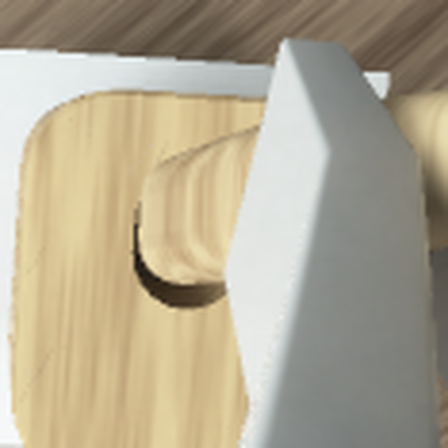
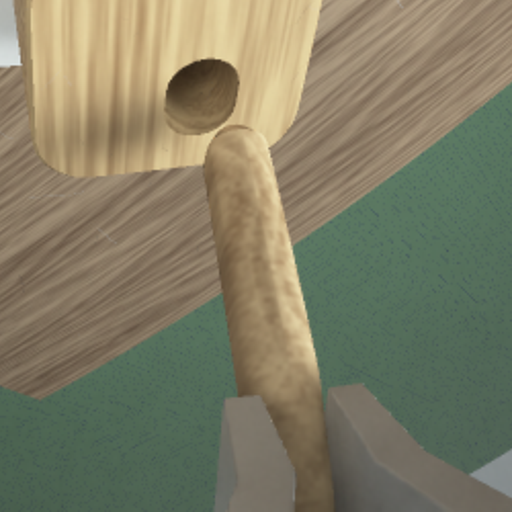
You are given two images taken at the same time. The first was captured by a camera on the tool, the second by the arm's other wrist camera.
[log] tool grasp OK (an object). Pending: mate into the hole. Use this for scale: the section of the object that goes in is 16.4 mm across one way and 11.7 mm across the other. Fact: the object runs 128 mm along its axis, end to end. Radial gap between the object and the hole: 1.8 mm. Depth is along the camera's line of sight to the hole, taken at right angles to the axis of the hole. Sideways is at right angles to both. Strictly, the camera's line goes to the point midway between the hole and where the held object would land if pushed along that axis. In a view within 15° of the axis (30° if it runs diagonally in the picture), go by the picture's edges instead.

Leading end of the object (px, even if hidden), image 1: (175, 221)
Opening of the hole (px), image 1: (190, 237)
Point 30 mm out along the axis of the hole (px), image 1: (226, 258)
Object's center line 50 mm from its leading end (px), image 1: (317, 193)
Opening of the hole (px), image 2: (201, 98)
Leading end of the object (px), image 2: (231, 140)
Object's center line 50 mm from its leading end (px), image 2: (277, 381)
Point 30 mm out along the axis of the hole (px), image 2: (248, 206)
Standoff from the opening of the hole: 10.3 mm
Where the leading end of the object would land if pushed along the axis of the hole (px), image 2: (216, 107)
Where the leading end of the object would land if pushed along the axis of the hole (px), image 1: (166, 215)

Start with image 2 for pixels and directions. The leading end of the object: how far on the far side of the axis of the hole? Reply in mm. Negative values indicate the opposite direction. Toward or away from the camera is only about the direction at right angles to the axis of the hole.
4.0

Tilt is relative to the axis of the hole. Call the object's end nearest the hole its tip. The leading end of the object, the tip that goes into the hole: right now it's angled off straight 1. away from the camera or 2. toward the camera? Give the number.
2

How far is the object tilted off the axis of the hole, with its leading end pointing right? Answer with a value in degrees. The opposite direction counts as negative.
10

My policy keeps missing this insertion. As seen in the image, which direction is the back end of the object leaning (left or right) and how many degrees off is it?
Left, 10 degrees

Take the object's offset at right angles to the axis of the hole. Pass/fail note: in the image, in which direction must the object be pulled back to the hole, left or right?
Left

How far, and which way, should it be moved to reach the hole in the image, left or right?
2.0 mm left
